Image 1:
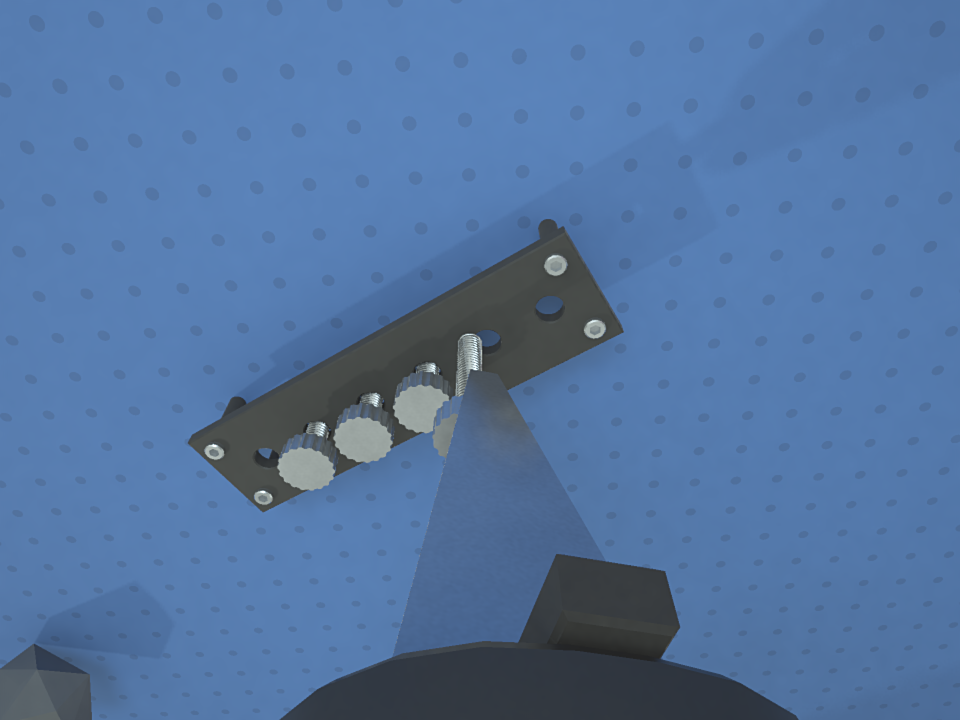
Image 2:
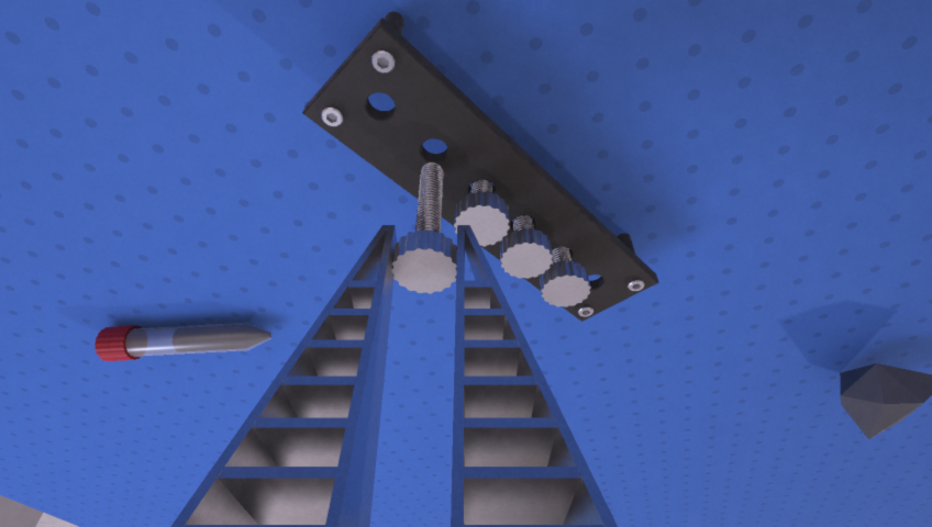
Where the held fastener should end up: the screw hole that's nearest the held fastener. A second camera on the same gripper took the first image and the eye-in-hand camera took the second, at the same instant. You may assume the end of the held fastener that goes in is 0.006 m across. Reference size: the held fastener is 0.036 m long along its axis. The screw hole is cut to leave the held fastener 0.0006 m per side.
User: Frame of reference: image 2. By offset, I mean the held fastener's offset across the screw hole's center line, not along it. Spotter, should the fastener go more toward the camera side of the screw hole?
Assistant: Yes

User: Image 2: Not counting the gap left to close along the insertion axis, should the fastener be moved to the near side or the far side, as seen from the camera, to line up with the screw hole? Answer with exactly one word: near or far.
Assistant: near
